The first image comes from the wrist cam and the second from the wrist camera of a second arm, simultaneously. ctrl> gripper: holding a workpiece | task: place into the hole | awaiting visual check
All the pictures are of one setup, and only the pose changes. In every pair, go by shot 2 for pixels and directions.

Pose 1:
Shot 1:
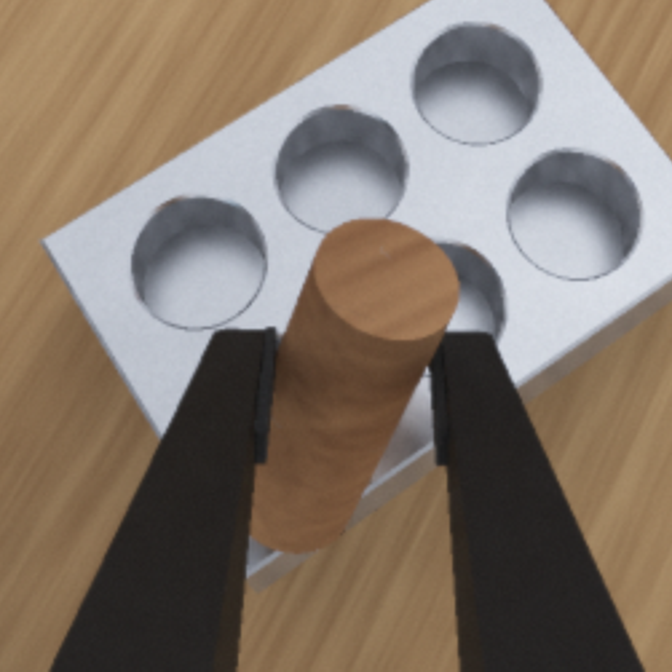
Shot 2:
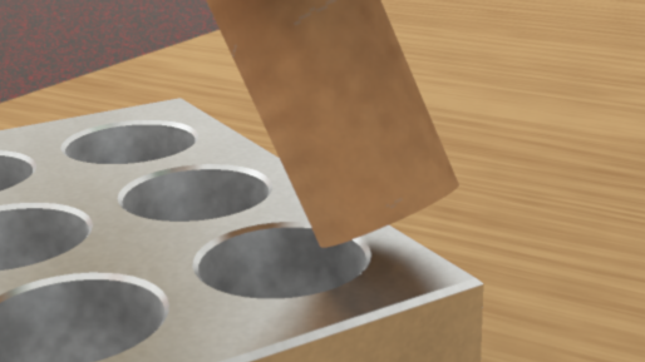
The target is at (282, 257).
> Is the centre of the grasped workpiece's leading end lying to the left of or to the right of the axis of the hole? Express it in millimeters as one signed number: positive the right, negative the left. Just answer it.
12.4

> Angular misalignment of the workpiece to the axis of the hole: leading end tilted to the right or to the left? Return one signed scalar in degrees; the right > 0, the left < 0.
22
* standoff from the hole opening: 5.1 mm

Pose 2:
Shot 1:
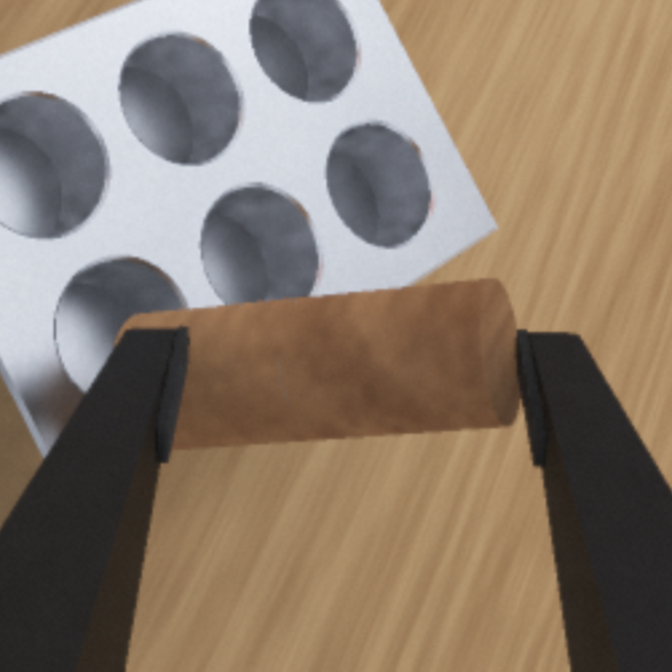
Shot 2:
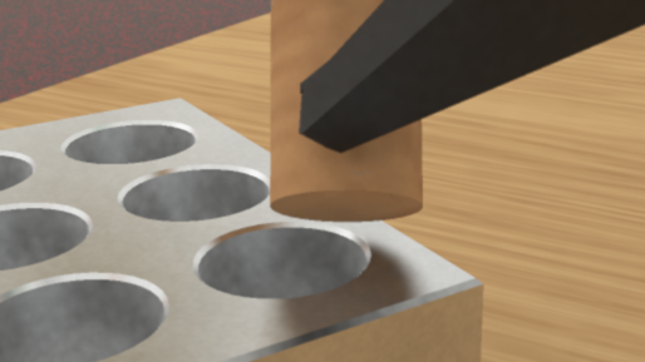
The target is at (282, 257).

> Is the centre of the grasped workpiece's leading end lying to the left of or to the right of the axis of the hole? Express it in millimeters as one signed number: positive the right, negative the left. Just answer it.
7.6

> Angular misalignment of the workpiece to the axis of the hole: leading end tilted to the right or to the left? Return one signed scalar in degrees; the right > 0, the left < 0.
-3
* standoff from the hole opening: 6.1 mm

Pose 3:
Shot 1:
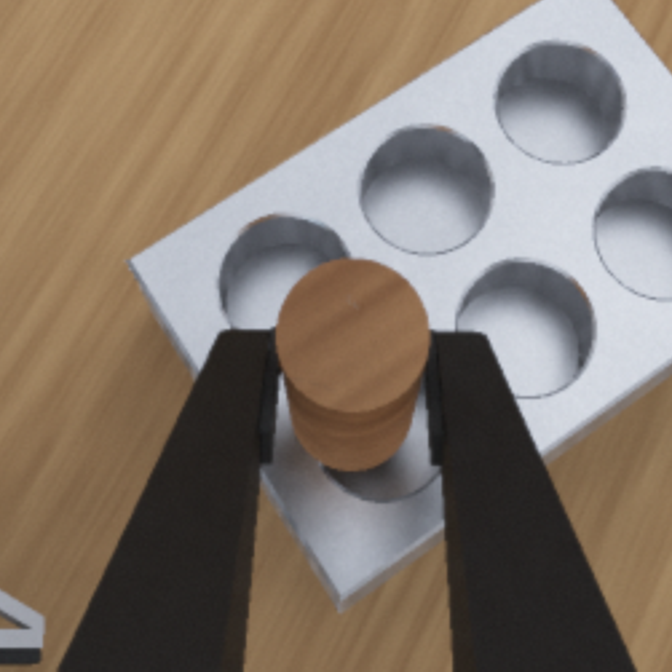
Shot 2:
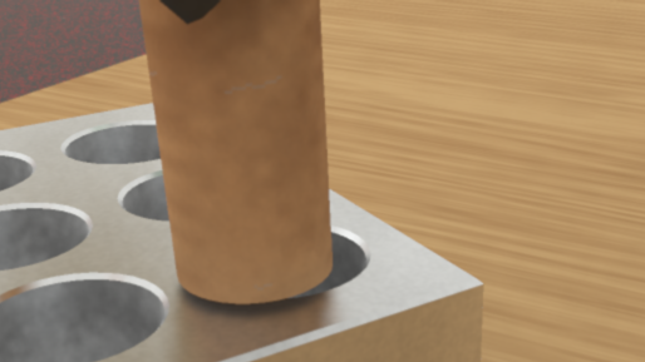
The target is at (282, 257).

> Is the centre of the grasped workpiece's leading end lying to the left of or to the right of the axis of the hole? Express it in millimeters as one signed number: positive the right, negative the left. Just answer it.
-3.1

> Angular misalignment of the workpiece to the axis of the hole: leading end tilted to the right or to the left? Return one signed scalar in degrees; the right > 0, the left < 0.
0

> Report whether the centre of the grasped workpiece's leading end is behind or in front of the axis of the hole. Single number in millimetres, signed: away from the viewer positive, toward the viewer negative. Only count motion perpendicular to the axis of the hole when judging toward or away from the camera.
-3.8
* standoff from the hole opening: 0.9 mm

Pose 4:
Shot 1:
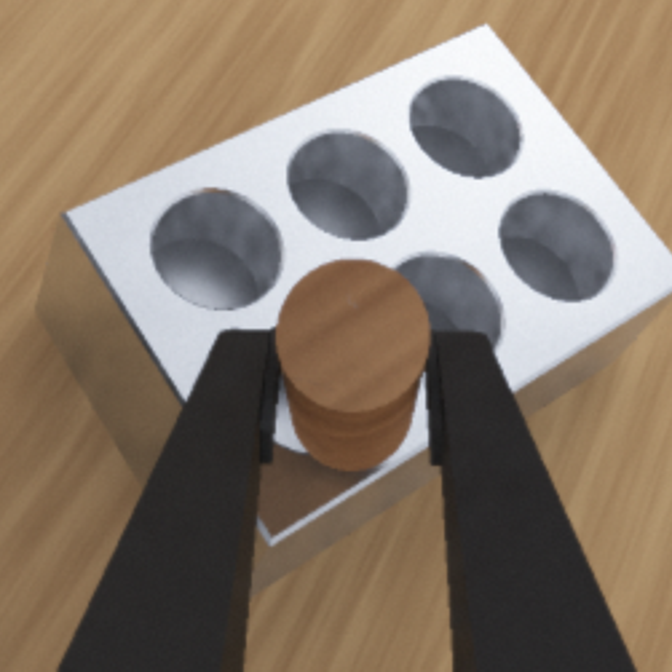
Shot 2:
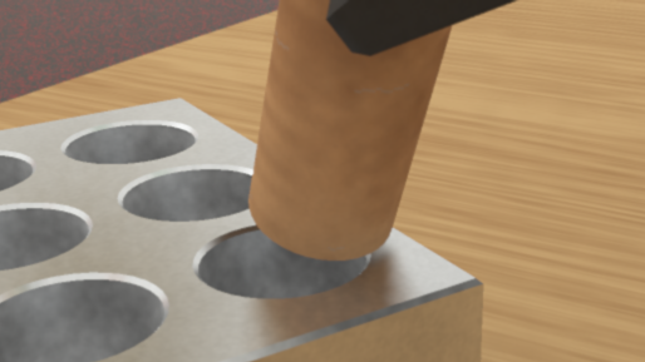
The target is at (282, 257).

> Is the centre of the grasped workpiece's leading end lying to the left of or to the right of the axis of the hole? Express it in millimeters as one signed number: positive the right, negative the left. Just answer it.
4.9

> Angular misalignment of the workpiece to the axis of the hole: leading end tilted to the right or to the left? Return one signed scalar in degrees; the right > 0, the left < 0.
-12

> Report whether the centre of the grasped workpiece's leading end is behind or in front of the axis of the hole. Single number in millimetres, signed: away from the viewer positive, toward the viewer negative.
4.3
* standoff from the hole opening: 3.8 mm
